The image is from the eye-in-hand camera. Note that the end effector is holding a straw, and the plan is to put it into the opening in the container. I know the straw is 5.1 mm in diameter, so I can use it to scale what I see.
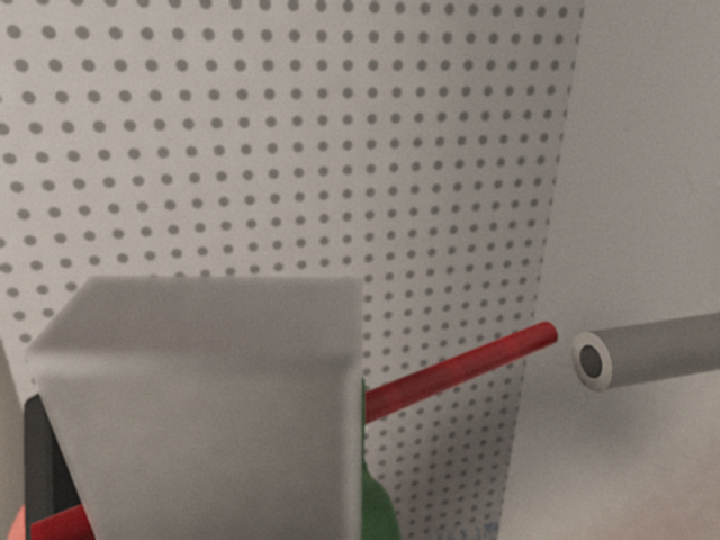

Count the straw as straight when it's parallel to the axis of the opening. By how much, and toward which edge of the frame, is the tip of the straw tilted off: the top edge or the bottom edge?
11.1° toward the top edge
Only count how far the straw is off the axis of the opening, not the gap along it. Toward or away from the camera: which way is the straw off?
Away from the camera
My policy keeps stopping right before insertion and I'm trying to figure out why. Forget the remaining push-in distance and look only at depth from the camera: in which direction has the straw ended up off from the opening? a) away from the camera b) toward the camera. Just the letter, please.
a
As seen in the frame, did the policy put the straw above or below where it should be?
Above
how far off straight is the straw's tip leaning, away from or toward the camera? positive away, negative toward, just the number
+9.1°
